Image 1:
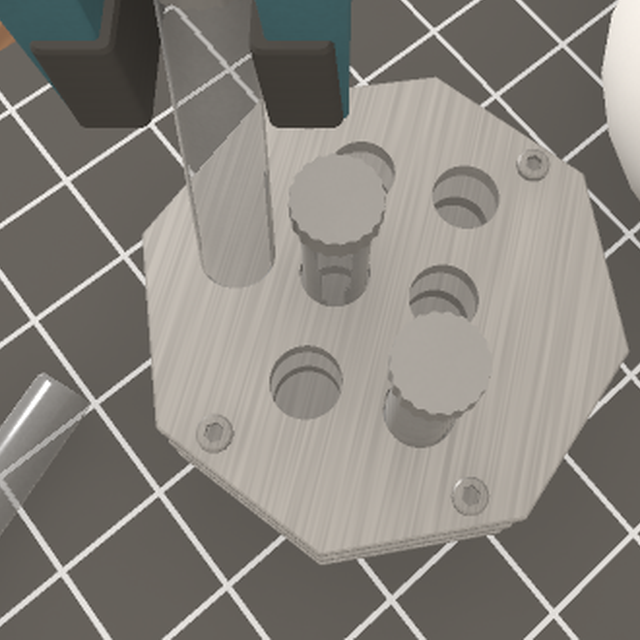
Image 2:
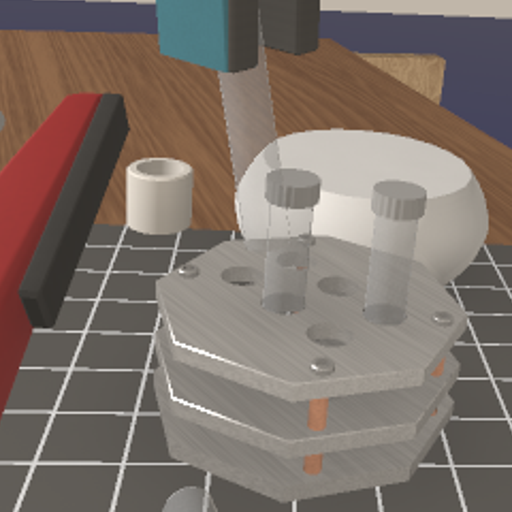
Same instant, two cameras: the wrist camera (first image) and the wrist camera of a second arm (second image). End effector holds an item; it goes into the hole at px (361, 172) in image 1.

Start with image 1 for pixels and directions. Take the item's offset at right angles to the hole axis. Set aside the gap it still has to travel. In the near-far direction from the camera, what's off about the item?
It's too near the camera.

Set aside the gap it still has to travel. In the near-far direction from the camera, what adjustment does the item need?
Move it farther from the camera.

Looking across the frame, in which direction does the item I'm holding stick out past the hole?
To the left.

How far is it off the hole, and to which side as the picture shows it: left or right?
23 mm to the left

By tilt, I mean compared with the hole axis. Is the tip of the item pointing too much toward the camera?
Yes

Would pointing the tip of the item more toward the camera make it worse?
Yes

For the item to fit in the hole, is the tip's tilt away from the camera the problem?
No
